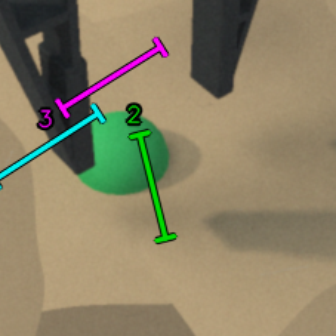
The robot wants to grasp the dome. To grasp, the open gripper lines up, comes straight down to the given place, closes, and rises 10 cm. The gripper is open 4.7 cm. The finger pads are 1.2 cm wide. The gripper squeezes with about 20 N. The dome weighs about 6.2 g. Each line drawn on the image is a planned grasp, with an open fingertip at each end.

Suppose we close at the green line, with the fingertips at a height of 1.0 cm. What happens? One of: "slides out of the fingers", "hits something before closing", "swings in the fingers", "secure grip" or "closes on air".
hits something before closing
